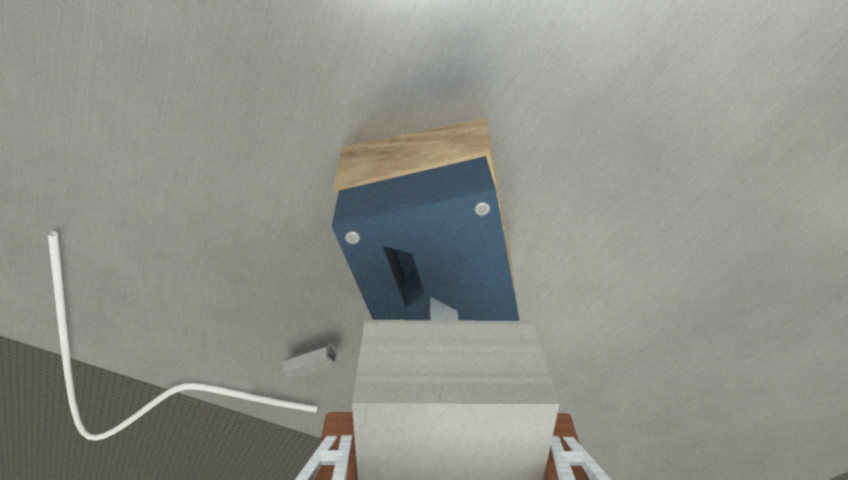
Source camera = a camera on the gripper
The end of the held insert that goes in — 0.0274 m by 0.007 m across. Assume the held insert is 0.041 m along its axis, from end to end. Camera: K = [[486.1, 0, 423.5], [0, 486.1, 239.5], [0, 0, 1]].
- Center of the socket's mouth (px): (406, 276)
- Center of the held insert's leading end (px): (442, 336)
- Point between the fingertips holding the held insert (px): (447, 425)
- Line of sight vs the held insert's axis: 41 degrees
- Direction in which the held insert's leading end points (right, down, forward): [-0.01, -0.49, 0.87]
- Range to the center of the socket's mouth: 17.3 cm
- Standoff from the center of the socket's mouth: 41.5 mm
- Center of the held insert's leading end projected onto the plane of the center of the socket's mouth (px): (434, 243)
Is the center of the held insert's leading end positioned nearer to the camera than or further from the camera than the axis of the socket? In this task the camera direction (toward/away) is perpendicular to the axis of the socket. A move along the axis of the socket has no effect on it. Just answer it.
Nearer
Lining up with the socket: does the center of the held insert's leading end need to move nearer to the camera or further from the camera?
Further
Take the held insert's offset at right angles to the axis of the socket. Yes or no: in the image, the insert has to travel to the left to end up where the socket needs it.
Yes
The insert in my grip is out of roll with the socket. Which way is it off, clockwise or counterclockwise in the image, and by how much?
Clockwise, by 15°.
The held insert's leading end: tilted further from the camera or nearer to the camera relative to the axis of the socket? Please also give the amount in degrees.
Further, 7 degrees
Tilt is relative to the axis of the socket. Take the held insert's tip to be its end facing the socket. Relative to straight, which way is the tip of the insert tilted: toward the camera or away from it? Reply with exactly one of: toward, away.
away
